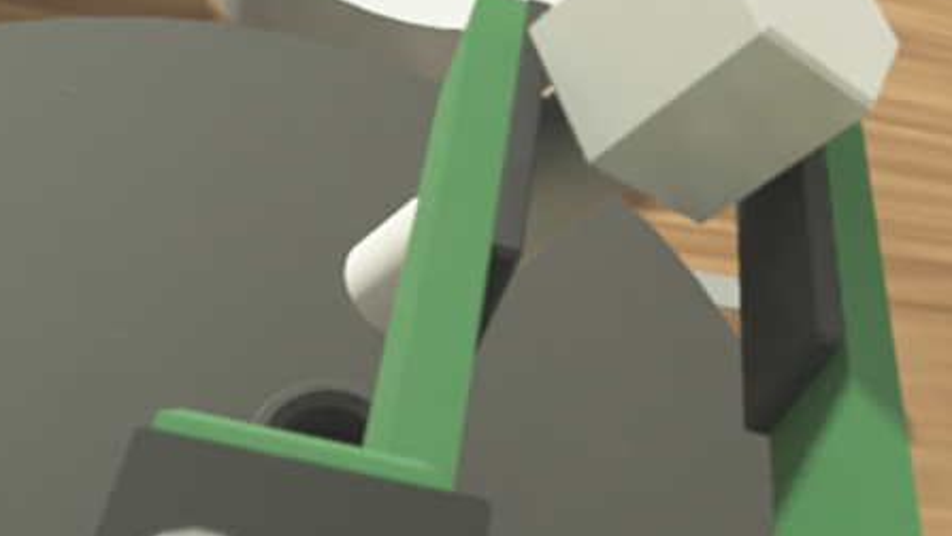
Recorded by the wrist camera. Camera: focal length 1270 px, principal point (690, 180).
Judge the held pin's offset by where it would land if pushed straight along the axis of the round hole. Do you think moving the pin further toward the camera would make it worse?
No
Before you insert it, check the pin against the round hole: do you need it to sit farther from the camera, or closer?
Closer
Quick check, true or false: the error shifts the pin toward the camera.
False
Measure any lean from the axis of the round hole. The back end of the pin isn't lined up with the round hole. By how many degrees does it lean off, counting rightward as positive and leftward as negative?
+22°
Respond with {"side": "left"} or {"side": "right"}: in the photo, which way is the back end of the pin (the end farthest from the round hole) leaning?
{"side": "right"}
